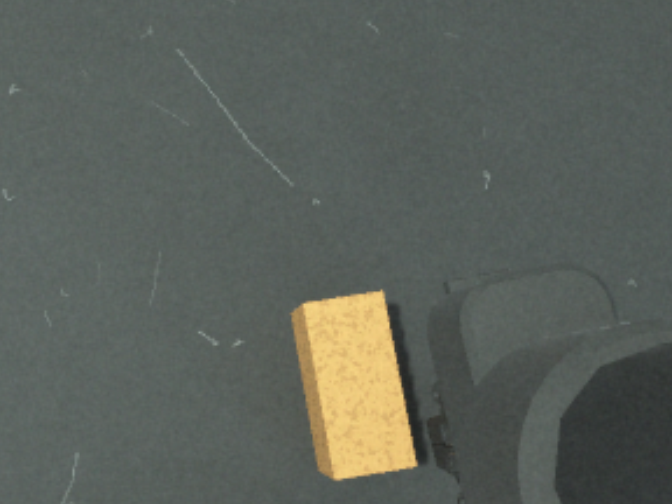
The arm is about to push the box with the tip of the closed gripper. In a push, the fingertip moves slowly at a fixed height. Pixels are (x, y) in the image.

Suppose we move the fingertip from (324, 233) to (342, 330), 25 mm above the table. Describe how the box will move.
It slides along with almost no turn.
